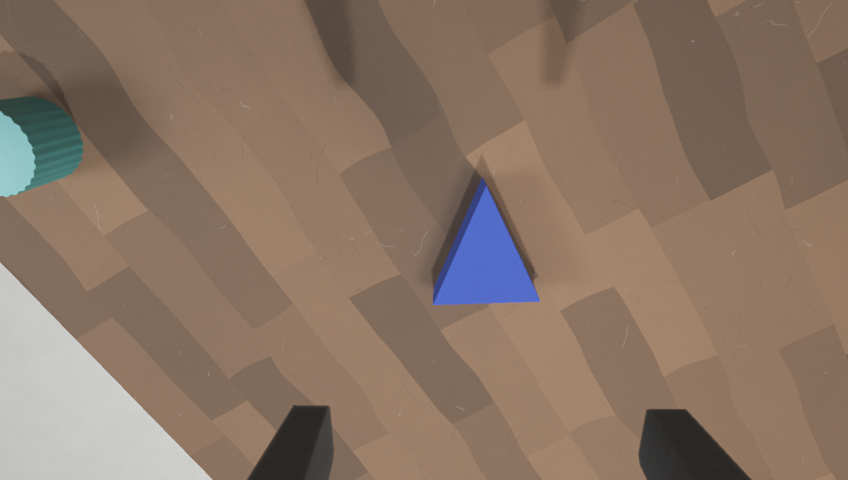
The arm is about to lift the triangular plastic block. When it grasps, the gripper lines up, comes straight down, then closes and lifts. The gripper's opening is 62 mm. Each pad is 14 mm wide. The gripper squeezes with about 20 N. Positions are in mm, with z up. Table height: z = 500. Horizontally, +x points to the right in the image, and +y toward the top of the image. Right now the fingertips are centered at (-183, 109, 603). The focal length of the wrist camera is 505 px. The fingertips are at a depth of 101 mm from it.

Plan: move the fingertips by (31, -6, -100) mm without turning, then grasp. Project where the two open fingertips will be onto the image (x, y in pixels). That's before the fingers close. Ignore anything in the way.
(461, 261) and (622, 261)

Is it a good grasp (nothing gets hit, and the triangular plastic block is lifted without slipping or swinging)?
No
